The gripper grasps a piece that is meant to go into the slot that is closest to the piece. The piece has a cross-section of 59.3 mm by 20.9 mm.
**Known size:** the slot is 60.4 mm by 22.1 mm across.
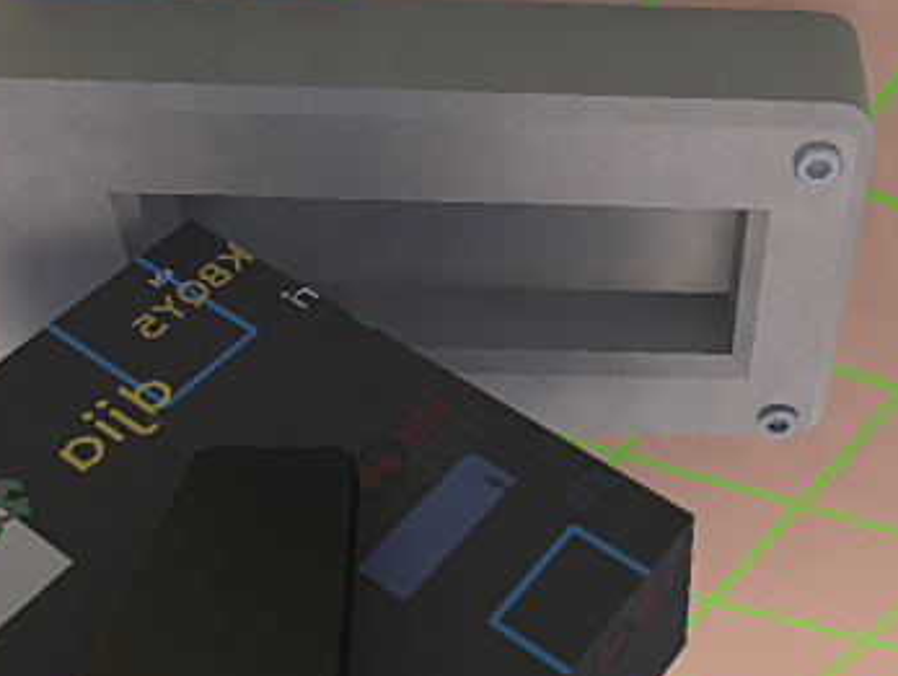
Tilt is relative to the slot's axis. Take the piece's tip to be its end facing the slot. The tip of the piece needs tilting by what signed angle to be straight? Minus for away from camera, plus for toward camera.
-8°
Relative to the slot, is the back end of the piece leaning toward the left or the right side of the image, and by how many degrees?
Toward the left side, 34 degrees
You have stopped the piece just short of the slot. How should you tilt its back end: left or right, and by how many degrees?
Right, 34°
